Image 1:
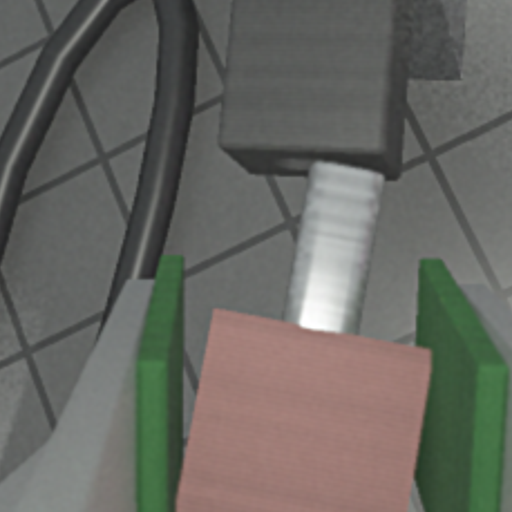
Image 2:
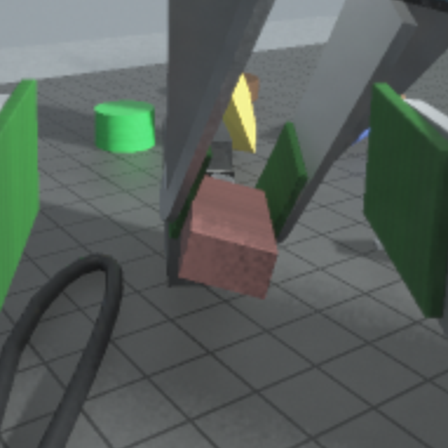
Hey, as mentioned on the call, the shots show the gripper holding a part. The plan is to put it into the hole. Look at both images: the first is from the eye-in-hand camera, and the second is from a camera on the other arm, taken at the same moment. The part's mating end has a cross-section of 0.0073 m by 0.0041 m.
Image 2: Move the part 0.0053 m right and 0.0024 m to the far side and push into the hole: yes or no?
No. That move goes the wrong way. Tilt the part's rear end 5.3° right, pivoting on its tip. Roll it 14.9° counterclockwise, as seen from its rear end. Move the part 0.0053 m left and 0.0024 m to the far side. Then slide it straight in.
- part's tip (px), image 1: [348, 170]
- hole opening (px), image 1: [311, 165]
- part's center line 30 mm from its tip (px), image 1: [291, 488]
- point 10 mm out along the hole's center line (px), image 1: [302, 264]
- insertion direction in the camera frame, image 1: [0.10, -0.98, 0.19]
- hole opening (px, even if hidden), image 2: [206, 192]
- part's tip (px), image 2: [221, 180]
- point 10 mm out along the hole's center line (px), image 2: [210, 204]
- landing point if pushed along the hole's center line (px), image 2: [221, 179]
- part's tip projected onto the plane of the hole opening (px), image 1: [349, 158]
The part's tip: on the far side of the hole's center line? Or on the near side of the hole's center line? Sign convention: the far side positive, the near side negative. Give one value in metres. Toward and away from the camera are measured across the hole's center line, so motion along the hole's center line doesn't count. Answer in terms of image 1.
-0.0046
